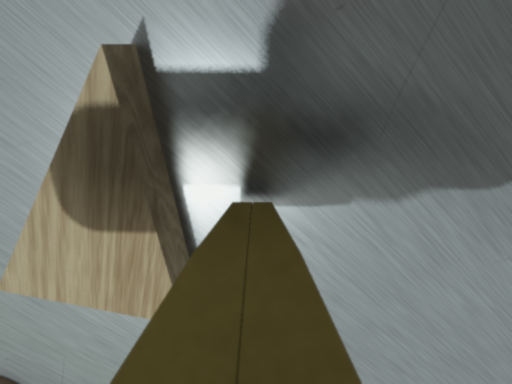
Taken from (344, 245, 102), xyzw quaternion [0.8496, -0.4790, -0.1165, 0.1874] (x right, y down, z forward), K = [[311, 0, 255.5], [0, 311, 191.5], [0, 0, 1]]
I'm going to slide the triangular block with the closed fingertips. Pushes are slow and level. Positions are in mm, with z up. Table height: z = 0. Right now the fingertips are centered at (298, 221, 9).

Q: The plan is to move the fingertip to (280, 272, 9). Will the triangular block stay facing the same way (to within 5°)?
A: No.

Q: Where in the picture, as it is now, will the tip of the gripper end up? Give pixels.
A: (92, 180)

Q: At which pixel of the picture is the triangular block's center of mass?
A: (110, 224)
